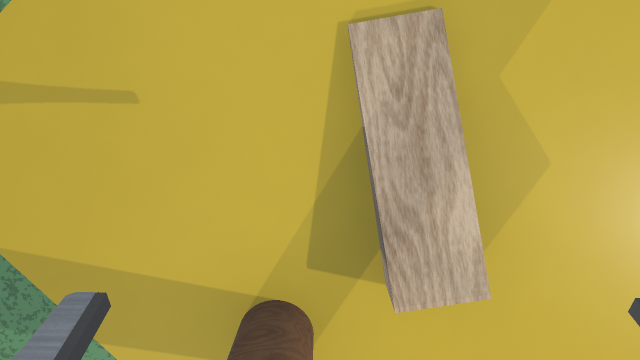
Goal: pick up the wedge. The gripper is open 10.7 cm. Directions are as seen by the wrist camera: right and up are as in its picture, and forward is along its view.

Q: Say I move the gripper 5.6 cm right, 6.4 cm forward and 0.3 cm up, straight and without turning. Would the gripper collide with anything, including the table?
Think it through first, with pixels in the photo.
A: Path of the gripper's tip: [369, 300] to [506, 241]
Height above the table: 10.1 cm to 3.7 cm
Nothing is in the way.
Answer: No.

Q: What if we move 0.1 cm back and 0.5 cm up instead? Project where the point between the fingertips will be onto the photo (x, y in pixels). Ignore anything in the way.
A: [369, 277]
